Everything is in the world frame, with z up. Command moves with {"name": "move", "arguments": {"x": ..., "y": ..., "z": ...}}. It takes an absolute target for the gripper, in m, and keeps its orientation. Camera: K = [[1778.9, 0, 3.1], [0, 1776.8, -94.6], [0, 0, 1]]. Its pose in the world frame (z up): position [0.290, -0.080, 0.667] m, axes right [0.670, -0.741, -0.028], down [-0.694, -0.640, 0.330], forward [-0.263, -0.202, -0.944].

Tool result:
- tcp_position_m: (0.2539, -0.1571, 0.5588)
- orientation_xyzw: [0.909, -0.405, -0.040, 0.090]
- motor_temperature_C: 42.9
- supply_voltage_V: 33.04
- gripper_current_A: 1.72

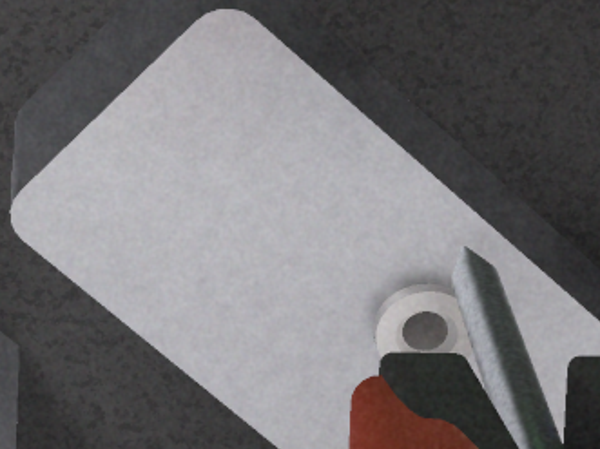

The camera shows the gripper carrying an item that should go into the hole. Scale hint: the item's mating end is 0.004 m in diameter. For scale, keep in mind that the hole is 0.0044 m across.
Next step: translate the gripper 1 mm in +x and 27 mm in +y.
{"name": "move", "arguments": {"x": 0.2549, "y": -0.1301, "z": 0.5588}}
